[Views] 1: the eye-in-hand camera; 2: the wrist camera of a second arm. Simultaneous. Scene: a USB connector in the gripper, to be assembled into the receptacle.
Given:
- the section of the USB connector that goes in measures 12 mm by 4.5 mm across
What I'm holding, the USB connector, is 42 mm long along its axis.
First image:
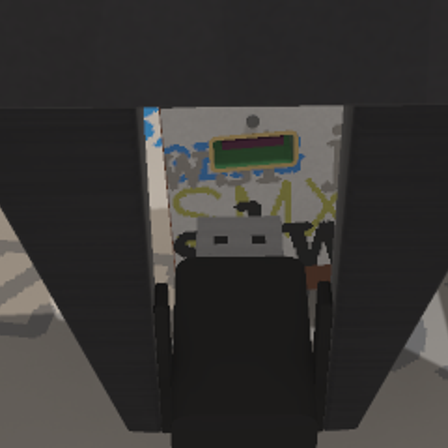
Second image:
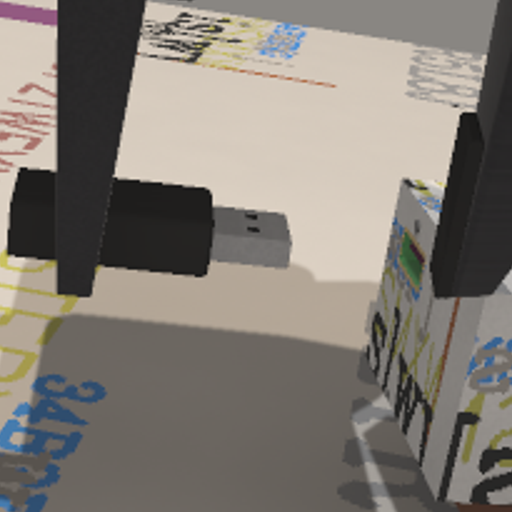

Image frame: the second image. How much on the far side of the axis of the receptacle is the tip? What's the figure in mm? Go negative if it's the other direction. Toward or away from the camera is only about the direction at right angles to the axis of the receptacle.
3.8
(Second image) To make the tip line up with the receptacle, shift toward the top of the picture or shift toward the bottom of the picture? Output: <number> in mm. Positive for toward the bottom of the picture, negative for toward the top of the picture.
1.1
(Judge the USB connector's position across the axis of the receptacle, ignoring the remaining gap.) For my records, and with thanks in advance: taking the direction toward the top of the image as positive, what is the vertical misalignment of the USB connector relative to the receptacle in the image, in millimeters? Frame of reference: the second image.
+1.1 mm
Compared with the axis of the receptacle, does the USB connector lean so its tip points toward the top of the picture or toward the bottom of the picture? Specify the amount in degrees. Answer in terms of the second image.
down, 1°
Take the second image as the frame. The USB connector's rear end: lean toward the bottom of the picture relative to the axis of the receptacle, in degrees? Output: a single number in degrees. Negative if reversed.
-1
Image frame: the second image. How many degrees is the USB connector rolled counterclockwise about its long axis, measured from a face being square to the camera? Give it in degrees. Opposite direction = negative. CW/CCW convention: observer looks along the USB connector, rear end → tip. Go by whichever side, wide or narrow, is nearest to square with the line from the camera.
-21
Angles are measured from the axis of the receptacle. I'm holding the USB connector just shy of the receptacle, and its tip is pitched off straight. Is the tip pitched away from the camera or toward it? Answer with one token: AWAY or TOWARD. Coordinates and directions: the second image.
TOWARD
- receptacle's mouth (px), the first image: (253, 151)
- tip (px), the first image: (238, 228)
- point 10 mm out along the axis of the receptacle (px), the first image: (260, 189)
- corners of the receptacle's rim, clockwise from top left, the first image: (212, 140), (293, 134), (293, 162), (214, 169)
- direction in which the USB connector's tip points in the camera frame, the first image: [-0.01, -0.77, 0.64]
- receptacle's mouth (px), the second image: (411, 259)
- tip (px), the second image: (286, 241)
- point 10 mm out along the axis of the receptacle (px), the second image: (347, 253)
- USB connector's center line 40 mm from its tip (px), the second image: (25, 211)
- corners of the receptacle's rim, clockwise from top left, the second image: (405, 230), (424, 258), (418, 289), (399, 259)
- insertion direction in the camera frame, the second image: [0.99, 0.07, 0.12]
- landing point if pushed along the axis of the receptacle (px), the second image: (405, 251)
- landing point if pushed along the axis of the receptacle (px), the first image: (228, 155)
